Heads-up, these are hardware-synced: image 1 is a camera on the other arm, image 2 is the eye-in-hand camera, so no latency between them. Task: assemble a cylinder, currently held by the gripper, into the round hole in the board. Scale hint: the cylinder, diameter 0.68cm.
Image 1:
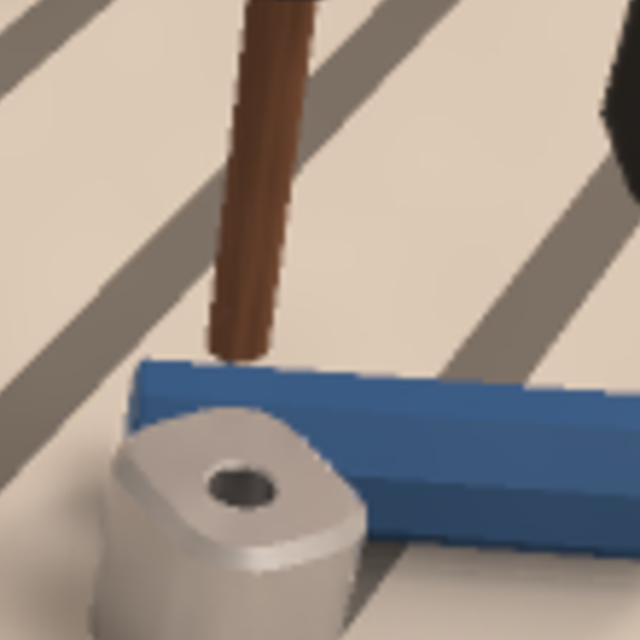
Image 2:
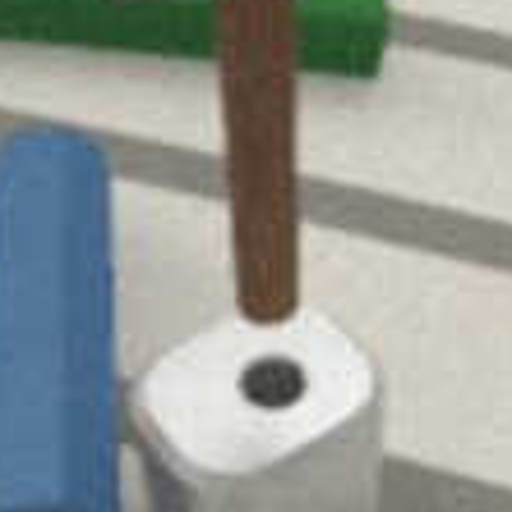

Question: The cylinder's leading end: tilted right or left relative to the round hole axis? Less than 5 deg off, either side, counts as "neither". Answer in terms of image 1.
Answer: neither
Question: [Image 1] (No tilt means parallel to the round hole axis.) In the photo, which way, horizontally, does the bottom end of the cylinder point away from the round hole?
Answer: Right
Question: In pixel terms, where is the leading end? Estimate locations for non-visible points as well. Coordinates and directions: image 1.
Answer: (237, 348)
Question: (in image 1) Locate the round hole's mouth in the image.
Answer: (241, 484)
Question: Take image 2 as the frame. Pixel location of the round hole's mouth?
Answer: (273, 381)
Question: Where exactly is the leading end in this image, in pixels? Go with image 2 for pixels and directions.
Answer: (268, 304)
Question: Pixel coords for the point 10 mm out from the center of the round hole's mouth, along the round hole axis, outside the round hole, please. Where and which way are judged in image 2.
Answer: (271, 327)
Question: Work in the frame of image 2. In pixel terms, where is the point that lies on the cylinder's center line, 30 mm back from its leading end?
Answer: (258, 96)
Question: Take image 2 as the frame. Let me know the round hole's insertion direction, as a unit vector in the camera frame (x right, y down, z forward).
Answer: [0.05, 0.64, 0.77]
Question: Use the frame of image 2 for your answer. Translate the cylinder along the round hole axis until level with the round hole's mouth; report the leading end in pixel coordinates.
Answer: (272, 402)
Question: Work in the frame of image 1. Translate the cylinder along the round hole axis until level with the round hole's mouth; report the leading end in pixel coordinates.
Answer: (213, 480)
